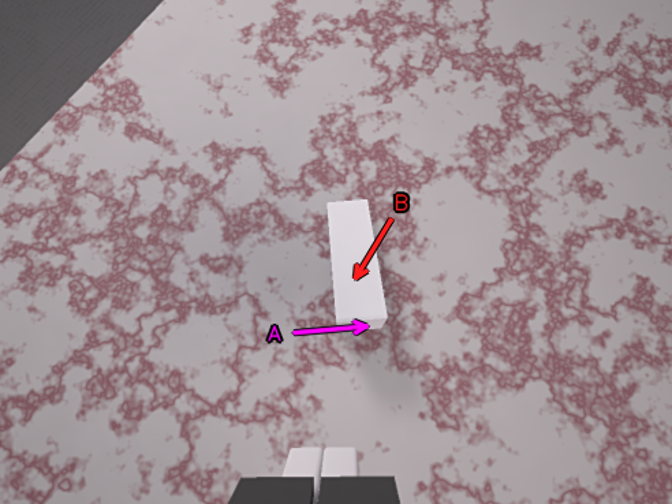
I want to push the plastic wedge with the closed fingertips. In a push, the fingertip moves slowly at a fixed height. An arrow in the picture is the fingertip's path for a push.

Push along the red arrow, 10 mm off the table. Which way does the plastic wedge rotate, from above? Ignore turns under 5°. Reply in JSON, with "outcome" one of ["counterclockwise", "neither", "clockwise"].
{"outcome": "counterclockwise"}
